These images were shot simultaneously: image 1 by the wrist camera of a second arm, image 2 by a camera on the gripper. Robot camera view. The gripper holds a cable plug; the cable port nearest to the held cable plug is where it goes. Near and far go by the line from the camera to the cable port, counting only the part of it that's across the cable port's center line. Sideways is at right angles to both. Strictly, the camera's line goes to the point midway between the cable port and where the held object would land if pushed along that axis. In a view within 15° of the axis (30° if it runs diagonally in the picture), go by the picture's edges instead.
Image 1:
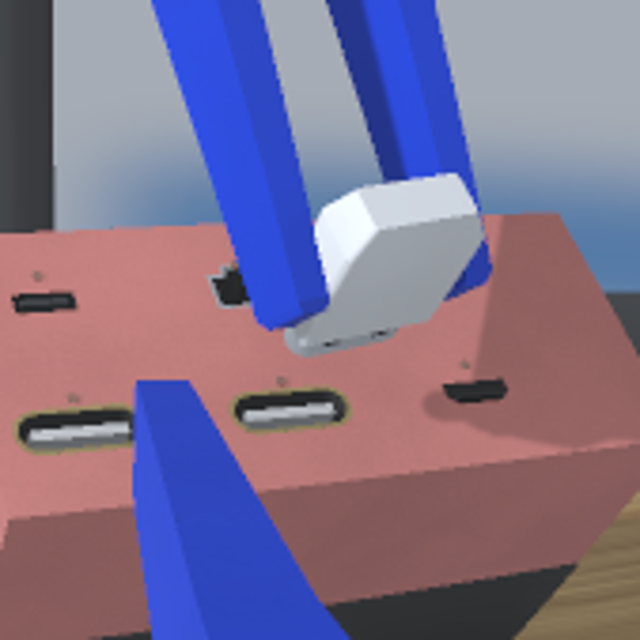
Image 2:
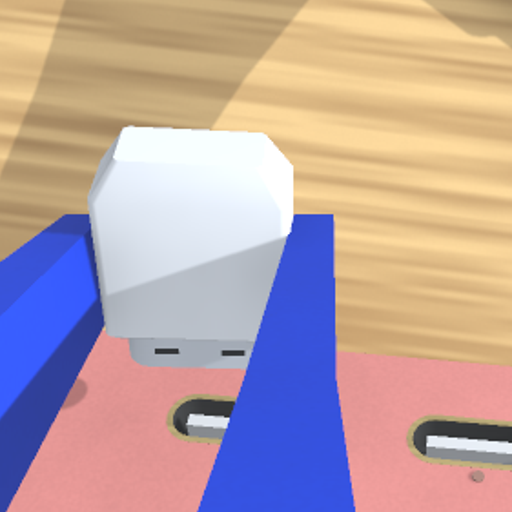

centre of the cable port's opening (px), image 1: [291, 409]

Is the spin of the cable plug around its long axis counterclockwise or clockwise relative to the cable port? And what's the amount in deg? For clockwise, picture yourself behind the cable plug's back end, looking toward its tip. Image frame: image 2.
7° counterclockwise

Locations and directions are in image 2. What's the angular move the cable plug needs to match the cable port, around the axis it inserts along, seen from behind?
7 degrees clockwise

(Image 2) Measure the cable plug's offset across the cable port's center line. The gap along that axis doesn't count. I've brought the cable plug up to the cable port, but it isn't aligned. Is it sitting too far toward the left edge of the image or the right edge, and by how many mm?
The left edge, 3.9 mm

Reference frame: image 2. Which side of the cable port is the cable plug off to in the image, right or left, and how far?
Left, 3.9 mm
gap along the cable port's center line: 20.4 mm
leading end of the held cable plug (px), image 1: [340, 332]
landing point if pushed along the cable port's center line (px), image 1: [306, 401]

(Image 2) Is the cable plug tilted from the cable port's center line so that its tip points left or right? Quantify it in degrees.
4° left

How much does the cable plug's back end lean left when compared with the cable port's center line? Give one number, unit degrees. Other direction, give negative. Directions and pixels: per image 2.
-4

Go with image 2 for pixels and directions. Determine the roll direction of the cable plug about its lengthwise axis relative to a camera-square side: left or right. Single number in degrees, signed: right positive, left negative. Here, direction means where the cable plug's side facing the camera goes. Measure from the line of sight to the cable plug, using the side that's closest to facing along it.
-9
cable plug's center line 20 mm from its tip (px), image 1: [378, 268]
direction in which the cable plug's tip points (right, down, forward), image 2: [-0.09, 0.79, 0.61]
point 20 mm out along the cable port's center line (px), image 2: [229, 347]

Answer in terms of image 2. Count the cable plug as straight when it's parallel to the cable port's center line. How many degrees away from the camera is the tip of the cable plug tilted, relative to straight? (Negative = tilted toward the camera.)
-6°

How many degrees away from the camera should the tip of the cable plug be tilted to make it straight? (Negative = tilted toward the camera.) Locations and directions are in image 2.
6°
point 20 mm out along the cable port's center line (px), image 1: [324, 342]
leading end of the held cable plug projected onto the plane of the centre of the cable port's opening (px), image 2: [217, 427]
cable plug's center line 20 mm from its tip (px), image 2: [198, 253]
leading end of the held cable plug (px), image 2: [204, 351]
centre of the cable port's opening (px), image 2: [239, 421]

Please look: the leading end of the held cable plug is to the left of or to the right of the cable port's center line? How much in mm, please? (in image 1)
1.7 mm right

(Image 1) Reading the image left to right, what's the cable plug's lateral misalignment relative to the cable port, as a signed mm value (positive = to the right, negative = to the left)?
+1.7 mm
